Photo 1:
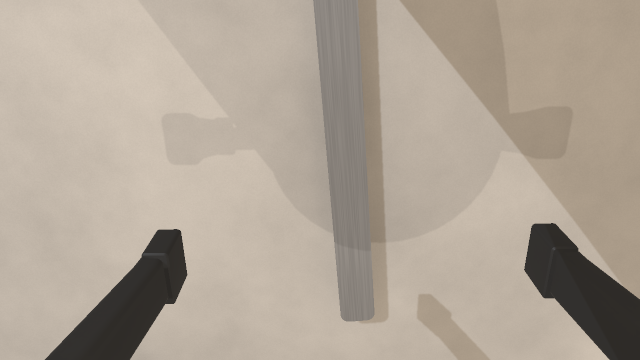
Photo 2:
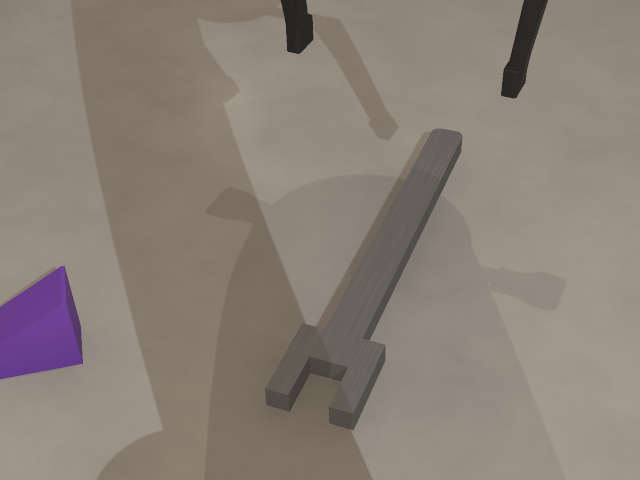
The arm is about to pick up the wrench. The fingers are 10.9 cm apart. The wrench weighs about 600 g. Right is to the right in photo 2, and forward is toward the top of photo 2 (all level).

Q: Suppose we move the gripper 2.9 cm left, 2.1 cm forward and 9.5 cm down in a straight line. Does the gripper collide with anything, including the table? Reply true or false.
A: false
